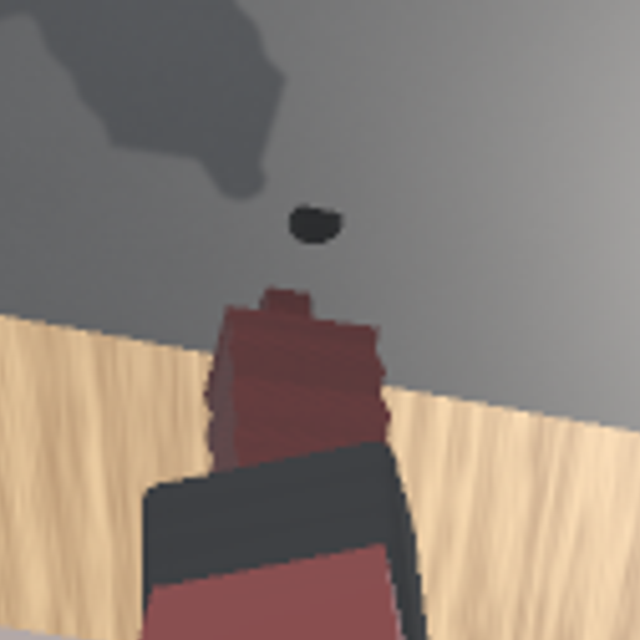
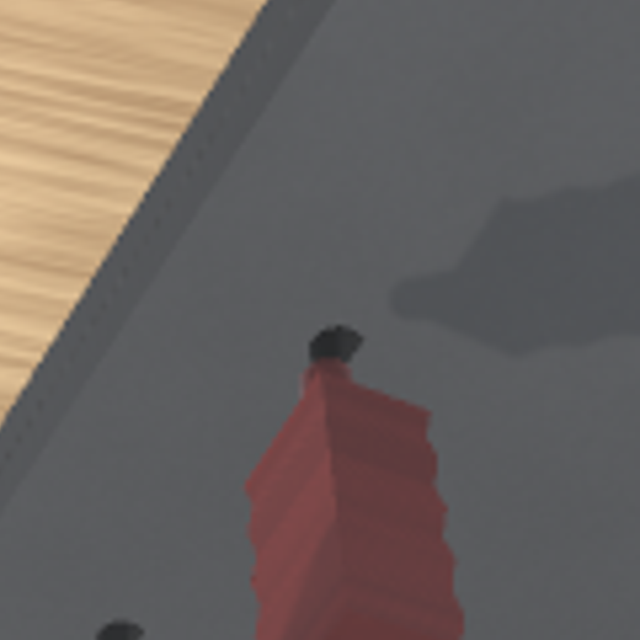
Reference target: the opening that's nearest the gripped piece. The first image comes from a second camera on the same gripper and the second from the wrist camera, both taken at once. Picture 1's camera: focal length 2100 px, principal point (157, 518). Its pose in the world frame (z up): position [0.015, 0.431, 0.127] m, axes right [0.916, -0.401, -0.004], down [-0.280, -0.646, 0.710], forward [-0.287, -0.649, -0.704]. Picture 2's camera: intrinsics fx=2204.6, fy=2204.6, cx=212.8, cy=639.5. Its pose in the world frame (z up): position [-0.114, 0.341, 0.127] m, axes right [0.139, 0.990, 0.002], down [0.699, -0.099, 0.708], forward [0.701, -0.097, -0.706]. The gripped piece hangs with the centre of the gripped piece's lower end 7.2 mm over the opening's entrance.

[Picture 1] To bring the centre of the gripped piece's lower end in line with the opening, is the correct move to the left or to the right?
Right
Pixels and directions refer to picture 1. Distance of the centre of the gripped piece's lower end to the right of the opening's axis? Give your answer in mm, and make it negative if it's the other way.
-2.7
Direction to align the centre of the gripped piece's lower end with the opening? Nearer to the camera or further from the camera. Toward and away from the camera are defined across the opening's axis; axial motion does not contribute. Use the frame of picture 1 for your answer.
Nearer
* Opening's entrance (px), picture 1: (315, 222)
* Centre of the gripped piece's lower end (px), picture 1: (285, 300)
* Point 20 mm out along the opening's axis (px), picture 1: (329, 397)
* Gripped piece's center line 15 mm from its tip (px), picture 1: (296, 431)
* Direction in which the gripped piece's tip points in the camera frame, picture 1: [0.00, -0.68, 0.73]
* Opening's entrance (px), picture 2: (337, 349)
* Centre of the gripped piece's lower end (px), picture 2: (327, 379)
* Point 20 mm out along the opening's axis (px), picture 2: (349, 533)
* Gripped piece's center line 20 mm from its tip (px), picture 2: (351, 580)
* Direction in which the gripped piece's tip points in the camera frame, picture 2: [-0.04, -0.72, 0.69]
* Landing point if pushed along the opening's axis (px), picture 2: (323, 317)
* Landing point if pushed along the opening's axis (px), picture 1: (281, 241)
